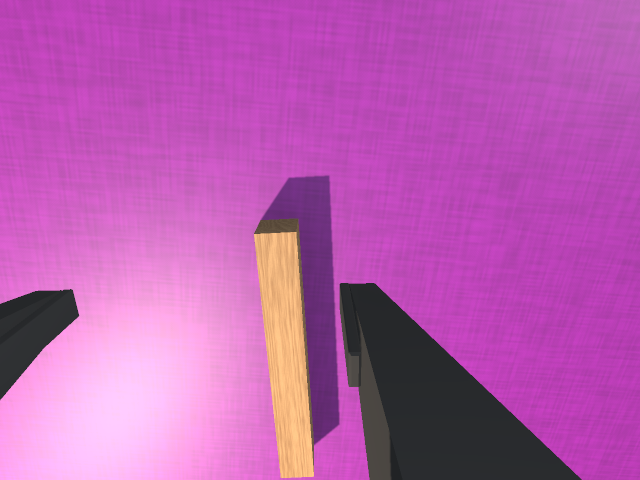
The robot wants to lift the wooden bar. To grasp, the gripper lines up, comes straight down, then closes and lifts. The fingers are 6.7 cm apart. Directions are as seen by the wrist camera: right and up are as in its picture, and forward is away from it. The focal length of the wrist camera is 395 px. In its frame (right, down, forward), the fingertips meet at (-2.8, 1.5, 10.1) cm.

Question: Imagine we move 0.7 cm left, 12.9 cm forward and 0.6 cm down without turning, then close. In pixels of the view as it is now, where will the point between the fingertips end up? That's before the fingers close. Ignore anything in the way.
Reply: (259, 276)

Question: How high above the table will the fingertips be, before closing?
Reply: 0.6 cm

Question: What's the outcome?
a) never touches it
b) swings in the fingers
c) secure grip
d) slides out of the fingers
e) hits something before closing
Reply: c
